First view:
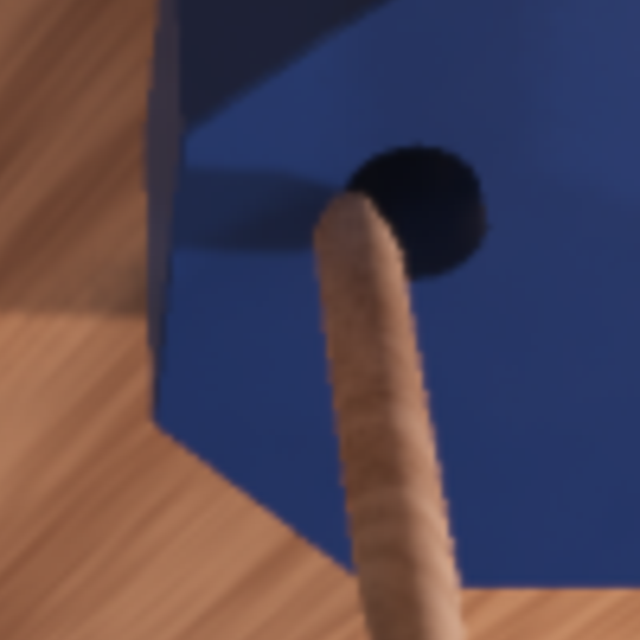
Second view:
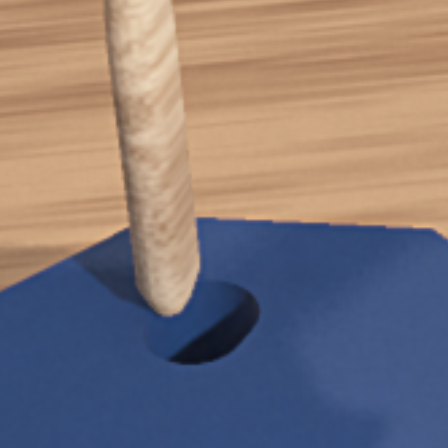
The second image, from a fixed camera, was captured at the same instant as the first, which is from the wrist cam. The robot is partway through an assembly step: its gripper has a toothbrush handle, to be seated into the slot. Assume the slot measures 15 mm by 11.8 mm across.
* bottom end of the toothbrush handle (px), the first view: (353, 217)
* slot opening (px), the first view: (414, 215)
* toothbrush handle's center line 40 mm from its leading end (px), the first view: (410, 604)
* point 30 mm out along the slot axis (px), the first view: (467, 485)
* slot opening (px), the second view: (201, 321)
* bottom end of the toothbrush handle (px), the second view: (171, 299)
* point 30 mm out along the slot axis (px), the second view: (180, 111)
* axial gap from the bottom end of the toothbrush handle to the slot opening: 0 mm
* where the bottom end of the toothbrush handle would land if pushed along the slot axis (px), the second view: (171, 301)
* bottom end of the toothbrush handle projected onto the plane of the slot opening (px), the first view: (352, 216)
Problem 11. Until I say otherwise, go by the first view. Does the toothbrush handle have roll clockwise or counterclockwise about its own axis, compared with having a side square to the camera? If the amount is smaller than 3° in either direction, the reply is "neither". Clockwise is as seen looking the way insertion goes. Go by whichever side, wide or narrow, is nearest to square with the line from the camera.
counterclockwise
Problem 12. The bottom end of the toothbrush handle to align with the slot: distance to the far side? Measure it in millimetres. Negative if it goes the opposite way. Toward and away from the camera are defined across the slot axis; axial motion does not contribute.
1
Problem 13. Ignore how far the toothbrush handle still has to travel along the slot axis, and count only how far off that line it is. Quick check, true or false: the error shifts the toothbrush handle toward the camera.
True
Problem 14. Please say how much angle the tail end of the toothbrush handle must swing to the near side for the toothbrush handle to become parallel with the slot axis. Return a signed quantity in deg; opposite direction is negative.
0
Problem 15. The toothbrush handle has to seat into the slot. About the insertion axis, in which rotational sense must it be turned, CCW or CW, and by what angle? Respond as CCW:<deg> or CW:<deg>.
CW:8
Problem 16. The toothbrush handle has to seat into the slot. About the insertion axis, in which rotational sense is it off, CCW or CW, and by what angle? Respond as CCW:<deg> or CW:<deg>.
CCW:8
